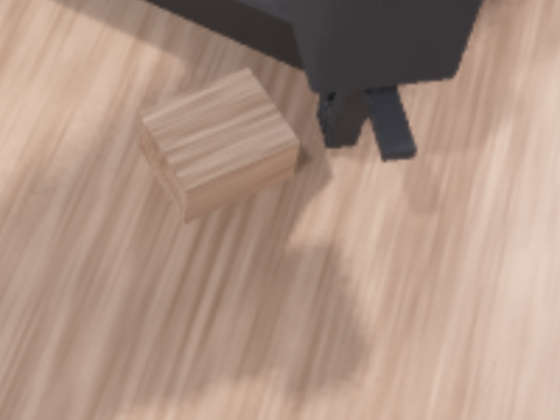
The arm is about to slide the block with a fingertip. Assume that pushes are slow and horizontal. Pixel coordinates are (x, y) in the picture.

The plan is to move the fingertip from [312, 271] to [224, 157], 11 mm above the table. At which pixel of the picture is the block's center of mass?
[216, 144]

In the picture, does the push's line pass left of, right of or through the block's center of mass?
Through it

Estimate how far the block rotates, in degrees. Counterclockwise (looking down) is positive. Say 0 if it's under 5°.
0
